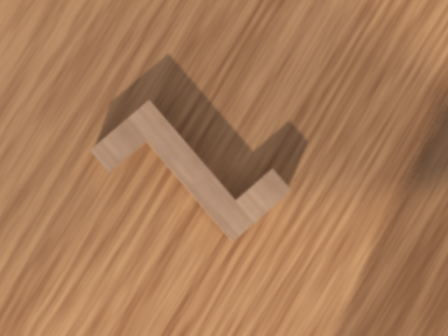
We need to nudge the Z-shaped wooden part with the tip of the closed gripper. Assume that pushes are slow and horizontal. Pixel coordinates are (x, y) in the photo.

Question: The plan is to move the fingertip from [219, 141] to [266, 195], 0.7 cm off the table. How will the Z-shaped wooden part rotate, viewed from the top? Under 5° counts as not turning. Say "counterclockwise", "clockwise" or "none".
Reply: clockwise
